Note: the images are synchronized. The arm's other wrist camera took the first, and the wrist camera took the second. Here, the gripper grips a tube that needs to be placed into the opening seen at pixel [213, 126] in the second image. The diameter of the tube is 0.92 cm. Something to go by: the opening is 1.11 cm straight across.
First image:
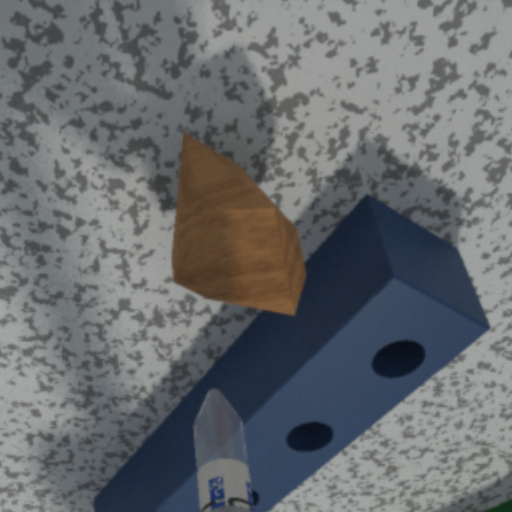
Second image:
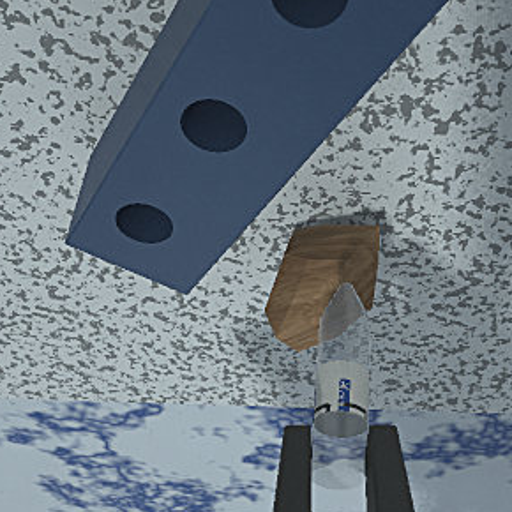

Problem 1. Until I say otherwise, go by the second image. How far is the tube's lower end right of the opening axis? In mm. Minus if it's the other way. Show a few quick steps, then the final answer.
Leading end at [346, 286], opening at [213, 126]
Gap along the axis ≈ 9.8 mm
Pushed straight in, it lands at [348, 246]
Its miss has a component of 145.2 px right
Scale that way ≈ 5.58 px/mm
Offset = 145.2 / 5.58 = 26.0 mm
Answer: 26.0

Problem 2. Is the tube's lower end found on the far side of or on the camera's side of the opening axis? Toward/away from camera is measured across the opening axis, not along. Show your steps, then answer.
The second image: leading end at [346, 286], opening at [213, 126]
The first image: leading end at [214, 392], opening at [309, 437]
Let g be the gap along the axis, d the offset away from the second image's camera, and s the offset to the right in the second image
s ≈ 26.0 mm
In the second image it looks 22.8 mm out along the axis: 0.66 g + 0.74 d - 0.1 s = 22.8
In the first image it looks -12.1 mm out along the axis: 0.79 g - 0.58 d - 0.2 s = -12.1
Solving: g = 10.0 mm, d = 25.4 mm
Answer: far side

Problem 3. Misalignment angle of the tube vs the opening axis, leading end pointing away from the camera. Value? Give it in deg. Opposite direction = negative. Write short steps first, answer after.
If it were straight, the tube would be seen about 51° from end-on
It's seen about 51° from end-on
Its back end leans 51 - 51 = 0°
Answer: 0
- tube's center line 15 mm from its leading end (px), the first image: [220, 453]
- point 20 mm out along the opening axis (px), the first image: [323, 509]
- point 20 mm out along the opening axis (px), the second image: [197, 215]
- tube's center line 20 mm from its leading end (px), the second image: [342, 376]
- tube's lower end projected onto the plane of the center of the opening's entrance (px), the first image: [210, 356]
